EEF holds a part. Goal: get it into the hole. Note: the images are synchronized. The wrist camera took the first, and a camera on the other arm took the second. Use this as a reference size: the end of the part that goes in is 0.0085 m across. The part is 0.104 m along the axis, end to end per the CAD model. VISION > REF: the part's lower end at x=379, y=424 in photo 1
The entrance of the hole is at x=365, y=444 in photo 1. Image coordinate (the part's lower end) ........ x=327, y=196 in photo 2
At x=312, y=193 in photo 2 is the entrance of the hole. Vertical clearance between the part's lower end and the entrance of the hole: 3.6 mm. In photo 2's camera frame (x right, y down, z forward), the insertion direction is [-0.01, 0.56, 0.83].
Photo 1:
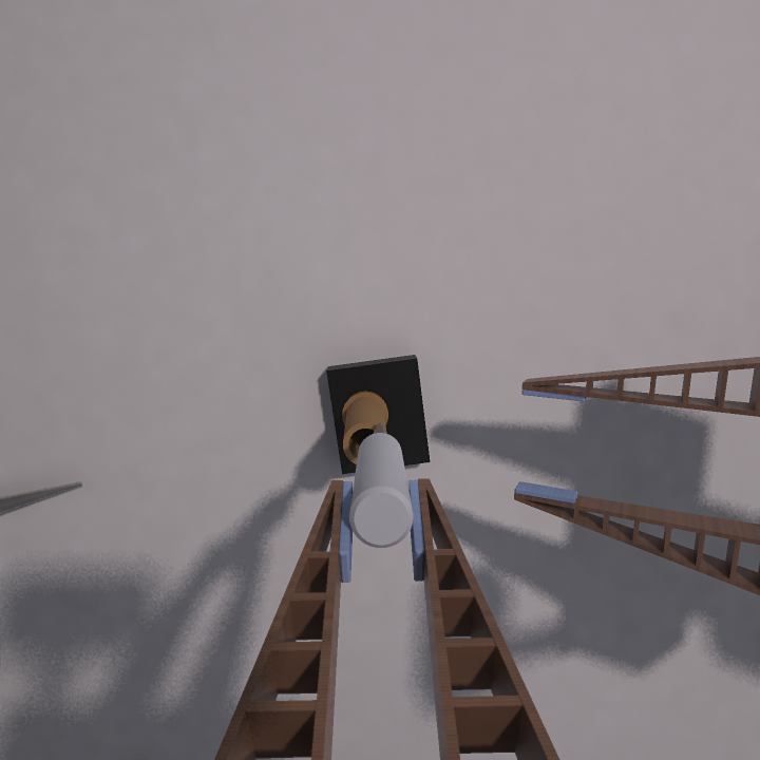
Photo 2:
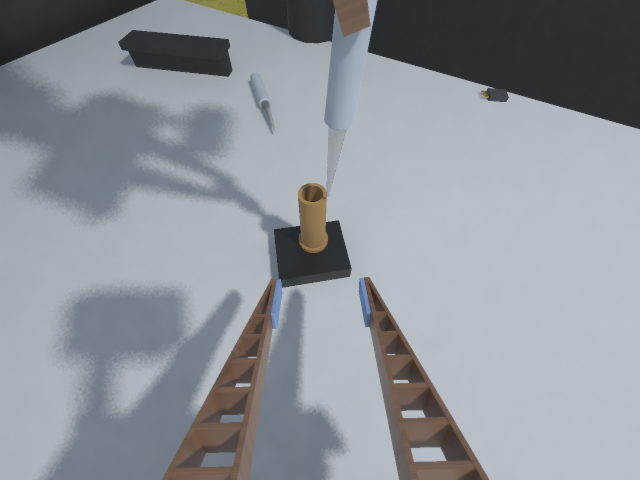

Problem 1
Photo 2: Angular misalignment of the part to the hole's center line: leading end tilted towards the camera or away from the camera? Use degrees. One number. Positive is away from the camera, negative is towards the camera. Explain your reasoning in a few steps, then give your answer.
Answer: Leading end at x=327, y=196
50 mm back along its center line: x=339, y=116
If it were straight, that would be at x=331, y=118
The difference has a component of 1.8 px away from the camera
At about 1.45 px/mm, that's 1.8 / 1.45 = 1.2 mm
Its tail end leans asin(1.2 / 50) = 1° that way, so its leading end points towards the camera
=> -1

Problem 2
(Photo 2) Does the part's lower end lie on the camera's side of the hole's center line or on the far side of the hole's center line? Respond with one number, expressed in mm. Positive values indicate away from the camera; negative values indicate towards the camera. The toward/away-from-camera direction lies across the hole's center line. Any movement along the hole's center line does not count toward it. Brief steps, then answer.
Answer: Photo 2: leading end at x=327, y=196, hole at x=312, y=193
Photo 1: leading end at x=379, y=424, hole at x=365, y=444
Let g be the gap along the axis, d the offset away from photo 2's camera, and s the offset to the right in photo 2
s ≈ 8.8 mm
In photo 2 it looks -1.5 mm out along the axis: 0.66 g + 0.75 d - 0.03 s = -1.5
In photo 1 it looks 5.2 mm across the axis (right is positive): -1.0 d + 0.05 s = 5.2
Solving: g = 3.5 mm, d = -4.8 mm
=> -4.8

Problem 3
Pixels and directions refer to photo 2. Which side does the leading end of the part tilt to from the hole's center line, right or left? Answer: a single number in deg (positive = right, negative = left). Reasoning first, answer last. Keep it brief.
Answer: Leading end at x=327, y=196
50 mm back along its center line: x=339, y=116
If it were straight, that would be at x=331, y=118
The difference has a component of 8.2 px right
At about 2.36 px/mm, that's 8.2 / 2.36 = 3.5 mm
Its tail end leans asin(3.5 / 50) = 4° that way, so its leading end points left
=> -4

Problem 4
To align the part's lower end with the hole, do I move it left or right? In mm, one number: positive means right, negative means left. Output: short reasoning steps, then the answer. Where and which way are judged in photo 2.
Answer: Leading end at x=327, y=196, hole at x=312, y=193
Gap along the axis ≈ 3.6 mm
Pushed straight in, it lands at x=327, y=200
Its miss has a component of 15.2 px right
Scale that way ≈ 1.73 px/mm
Offset = 15.2 / 1.73 = 8.8 mm
=> -8.8
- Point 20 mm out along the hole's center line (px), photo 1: x=365, y=460
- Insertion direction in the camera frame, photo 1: [-0.03, -0.18, 0.98]
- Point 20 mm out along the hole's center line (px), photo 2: x=311, y=168
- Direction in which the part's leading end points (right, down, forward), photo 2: [-0.08, 0.58, 0.81]
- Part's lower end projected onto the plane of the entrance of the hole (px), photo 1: x=379, y=422

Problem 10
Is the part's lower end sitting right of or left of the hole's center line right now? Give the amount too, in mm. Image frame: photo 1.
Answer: 5.6 mm right

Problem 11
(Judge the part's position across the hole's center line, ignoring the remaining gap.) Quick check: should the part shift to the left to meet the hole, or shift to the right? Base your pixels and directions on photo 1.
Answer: It should shift to the left.
